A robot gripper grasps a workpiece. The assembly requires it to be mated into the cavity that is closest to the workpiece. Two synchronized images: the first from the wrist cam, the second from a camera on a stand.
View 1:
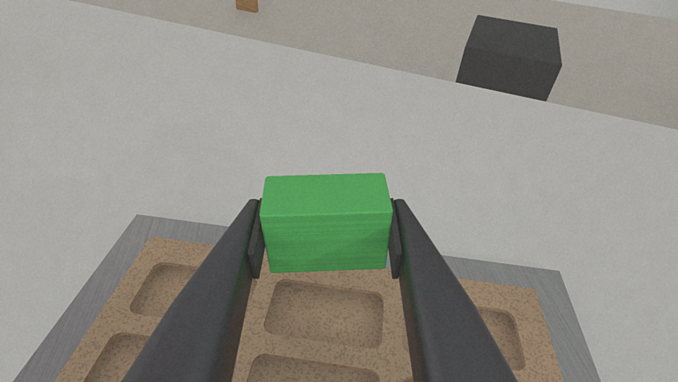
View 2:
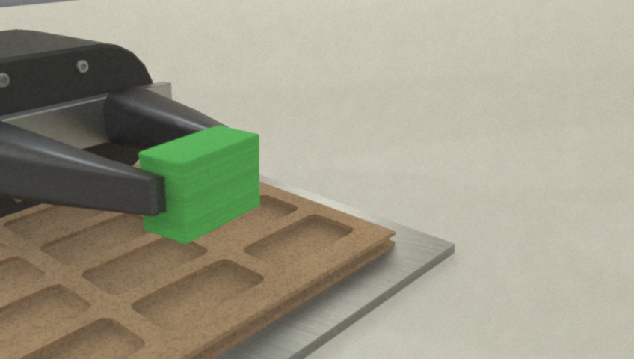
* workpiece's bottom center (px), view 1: [327, 250]
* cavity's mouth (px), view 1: [325, 311]
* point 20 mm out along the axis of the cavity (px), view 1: [328, 280]
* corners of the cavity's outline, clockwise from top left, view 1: [277, 277], [384, 292], [381, 350], [261, 332]
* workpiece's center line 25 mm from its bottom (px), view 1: [325, 195]
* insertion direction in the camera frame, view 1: [-0.06, 0.75, 0.66]
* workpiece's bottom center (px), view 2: [204, 217]
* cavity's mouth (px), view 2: [199, 291]
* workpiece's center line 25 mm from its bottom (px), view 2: [201, 146]
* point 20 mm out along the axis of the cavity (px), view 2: [194, 241]
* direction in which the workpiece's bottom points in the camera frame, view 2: [-0.03, 0.94, 0.35]
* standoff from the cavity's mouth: 30.2 mm
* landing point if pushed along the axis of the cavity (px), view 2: [211, 294]
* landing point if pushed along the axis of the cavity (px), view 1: [324, 300]
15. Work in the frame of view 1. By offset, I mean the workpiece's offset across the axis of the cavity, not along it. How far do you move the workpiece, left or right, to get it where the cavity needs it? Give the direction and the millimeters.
0.8 mm right
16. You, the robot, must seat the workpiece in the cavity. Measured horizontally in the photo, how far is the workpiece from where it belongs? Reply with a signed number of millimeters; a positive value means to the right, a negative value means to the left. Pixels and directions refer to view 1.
-0.8 mm
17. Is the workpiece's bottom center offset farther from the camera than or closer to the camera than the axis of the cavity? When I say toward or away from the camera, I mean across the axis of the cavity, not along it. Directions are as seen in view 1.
farther
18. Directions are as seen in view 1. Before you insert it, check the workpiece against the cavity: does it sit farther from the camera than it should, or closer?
Farther
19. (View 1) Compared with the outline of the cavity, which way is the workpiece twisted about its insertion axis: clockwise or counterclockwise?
It's twisted counterclockwise.
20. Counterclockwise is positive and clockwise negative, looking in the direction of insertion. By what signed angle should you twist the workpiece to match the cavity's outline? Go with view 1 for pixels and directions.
-10°
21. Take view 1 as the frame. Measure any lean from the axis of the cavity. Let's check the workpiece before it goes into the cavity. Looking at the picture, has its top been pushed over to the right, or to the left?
Left
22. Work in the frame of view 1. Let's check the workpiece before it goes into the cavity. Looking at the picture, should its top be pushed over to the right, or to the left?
Right
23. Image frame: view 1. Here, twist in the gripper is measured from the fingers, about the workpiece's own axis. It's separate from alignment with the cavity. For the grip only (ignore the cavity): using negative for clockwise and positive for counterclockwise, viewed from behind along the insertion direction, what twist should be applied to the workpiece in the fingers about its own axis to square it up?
-3°
